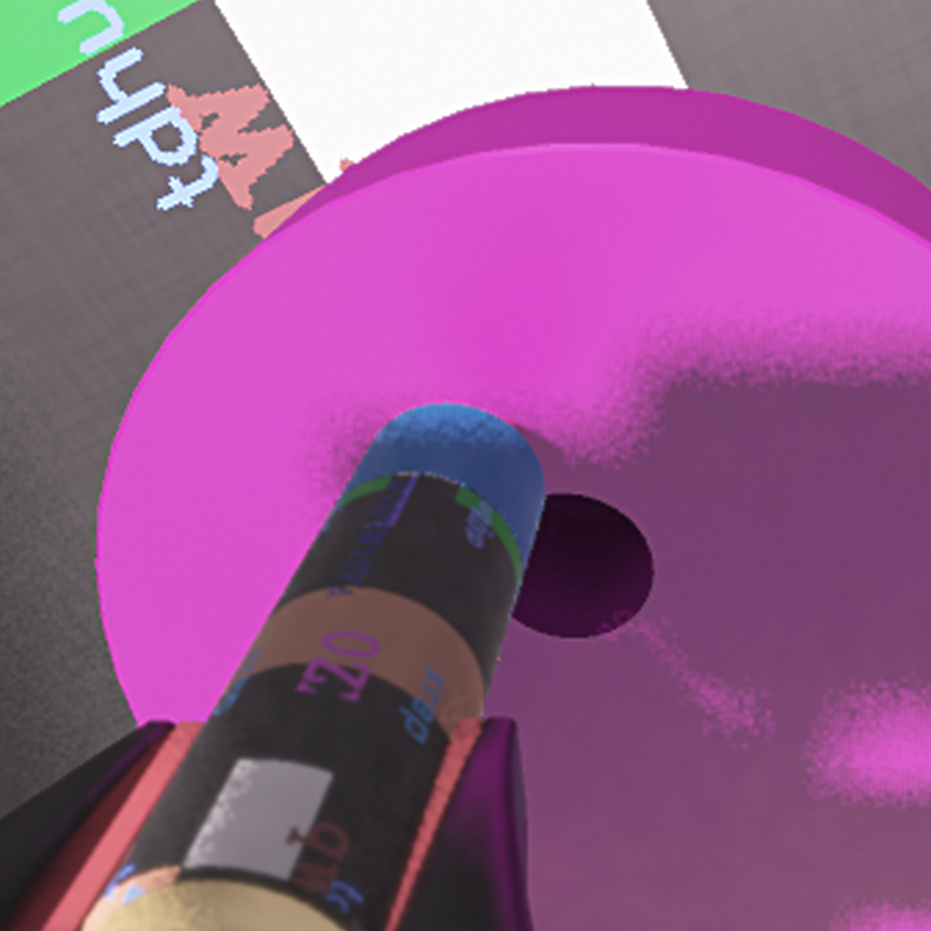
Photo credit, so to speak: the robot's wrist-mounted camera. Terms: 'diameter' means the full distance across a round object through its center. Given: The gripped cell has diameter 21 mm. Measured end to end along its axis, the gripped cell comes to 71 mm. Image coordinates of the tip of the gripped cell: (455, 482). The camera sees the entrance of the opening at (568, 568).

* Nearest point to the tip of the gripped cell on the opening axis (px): (546, 656)
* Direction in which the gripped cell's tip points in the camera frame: [0.02, -0.46, 0.89]
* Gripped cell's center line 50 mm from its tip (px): (325, 779)
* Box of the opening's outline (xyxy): [483, 493, 653, 638]
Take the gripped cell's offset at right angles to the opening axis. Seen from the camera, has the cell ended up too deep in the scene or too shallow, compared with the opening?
Too shallow
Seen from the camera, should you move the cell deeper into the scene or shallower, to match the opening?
Deeper
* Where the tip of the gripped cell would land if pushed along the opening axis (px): (488, 407)
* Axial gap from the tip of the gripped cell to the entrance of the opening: 20.4 mm
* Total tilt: 0.0°
